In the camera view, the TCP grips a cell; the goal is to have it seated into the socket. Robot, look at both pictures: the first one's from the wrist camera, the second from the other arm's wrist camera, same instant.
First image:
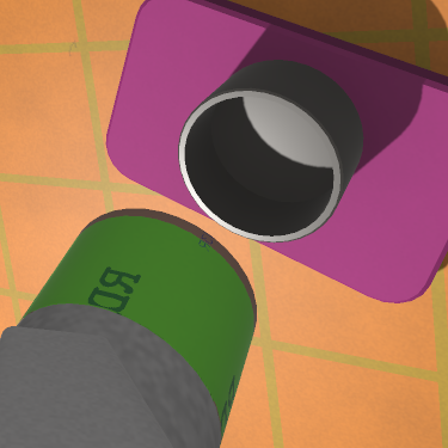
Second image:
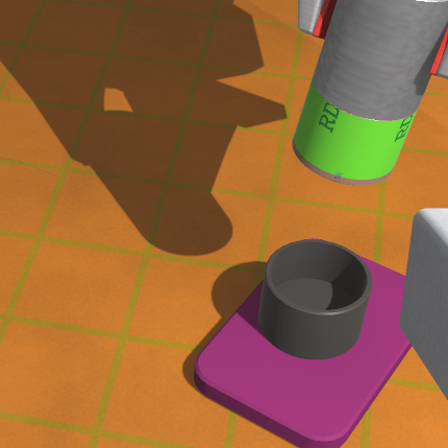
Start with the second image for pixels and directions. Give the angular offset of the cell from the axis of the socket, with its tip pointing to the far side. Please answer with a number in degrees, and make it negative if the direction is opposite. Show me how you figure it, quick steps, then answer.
If it were straight, the cell would be seen about 52° from end-on
It's seen about 58° from end-on
Its back end leans 58 - 52 = 6° to the far side, so its tip points to the near side
Final answer: -6
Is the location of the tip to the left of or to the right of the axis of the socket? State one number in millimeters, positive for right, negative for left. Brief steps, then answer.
Tip at (342, 154), socket at (318, 275)
Gap along the axis ≈ 43.1 mm
Pushed straight in, it lands at (318, 275)
Its miss has a component of 0.3 px left
Scale that way ≈ 3.61 px/mm
Offset = 0.3 / 3.61 = 0.1 mm
Final answer: -0.1
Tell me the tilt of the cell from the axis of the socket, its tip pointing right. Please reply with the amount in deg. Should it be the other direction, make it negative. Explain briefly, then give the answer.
Tip at (342, 154)
30 mm back along its center line: (380, 50)
If it were straight, that would be at (362, 52)
The difference has a component of 17.0 px right
At about 4.4 px/mm, that's 17.0 / 4.4 = 3.9 mm
Its back end leans asin(3.9 / 30) = 7° that way, so its tip points left
Final answer: -7
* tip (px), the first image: (159, 288)
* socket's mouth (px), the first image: (255, 167)
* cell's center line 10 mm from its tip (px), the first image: (135, 340)
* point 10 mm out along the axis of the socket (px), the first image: (237, 189)
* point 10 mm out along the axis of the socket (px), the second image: (323, 249)
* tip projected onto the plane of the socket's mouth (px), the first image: (254, 167)
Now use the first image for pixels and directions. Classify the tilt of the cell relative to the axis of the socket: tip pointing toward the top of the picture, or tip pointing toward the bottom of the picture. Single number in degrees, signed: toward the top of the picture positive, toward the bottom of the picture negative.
7
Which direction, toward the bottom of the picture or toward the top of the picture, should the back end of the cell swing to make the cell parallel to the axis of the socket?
up
